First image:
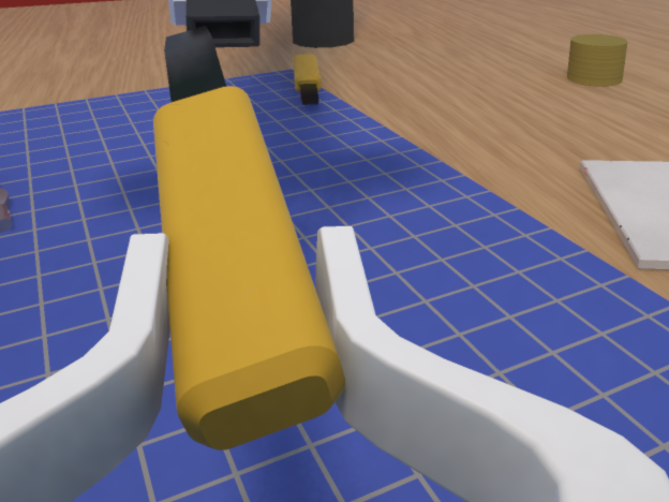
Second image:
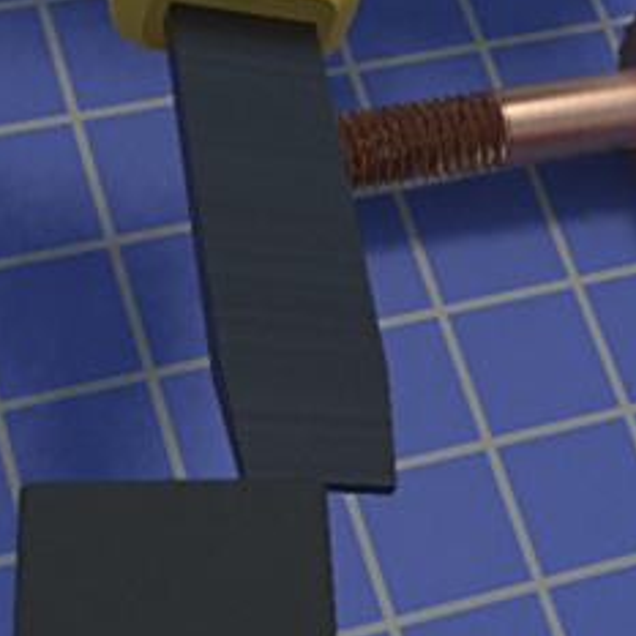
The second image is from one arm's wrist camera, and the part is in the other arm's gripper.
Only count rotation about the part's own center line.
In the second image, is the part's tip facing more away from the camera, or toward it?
Toward
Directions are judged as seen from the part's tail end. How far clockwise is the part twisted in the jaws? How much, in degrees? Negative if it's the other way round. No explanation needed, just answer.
-14
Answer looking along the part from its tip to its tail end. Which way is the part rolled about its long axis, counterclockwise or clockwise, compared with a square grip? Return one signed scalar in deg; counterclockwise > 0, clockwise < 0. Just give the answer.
-14
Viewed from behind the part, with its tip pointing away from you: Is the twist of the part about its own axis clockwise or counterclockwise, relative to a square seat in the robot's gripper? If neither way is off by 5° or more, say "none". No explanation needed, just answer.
Counterclockwise
